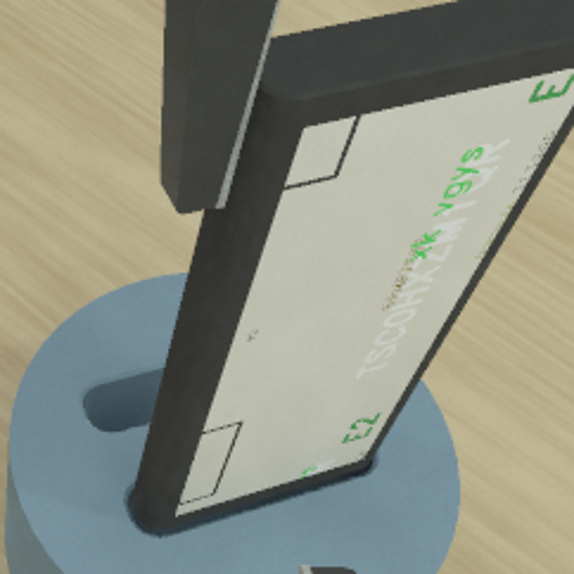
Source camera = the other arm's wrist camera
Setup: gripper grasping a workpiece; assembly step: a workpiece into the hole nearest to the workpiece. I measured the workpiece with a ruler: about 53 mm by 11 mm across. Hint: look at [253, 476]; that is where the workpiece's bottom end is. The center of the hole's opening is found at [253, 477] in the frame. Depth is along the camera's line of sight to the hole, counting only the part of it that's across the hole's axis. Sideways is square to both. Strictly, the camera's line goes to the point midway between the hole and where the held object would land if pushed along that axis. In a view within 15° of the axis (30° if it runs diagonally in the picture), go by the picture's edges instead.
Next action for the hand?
It's lined up and straight, so guide it straight in.
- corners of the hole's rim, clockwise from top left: [120, 487], [354, 418], [383, 466], [143, 540]
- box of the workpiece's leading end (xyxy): [135, 430, 367, 525]
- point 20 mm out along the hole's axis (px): [276, 424]
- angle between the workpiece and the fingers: 0 degrees
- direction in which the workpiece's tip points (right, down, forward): [-0.05, 0.54, 0.84]
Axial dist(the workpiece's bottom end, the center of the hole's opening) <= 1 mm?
yes
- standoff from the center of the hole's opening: 0 mm
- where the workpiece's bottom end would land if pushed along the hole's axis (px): [253, 477]
